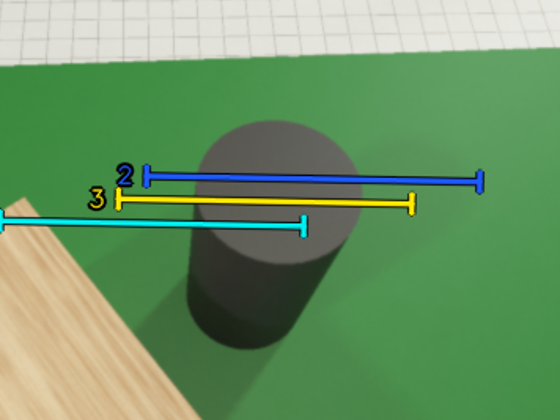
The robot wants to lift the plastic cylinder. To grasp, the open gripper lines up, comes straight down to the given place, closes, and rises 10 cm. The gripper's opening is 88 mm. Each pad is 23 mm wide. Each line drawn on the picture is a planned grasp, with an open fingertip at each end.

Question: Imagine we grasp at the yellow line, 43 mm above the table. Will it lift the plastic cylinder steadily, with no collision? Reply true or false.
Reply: true
